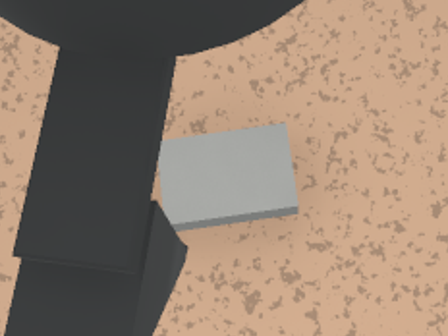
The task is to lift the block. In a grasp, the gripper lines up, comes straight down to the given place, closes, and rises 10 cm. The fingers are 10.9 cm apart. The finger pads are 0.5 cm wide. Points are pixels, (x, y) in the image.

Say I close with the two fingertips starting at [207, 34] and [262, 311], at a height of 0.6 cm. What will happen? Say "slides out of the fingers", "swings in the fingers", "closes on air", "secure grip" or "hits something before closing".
secure grip
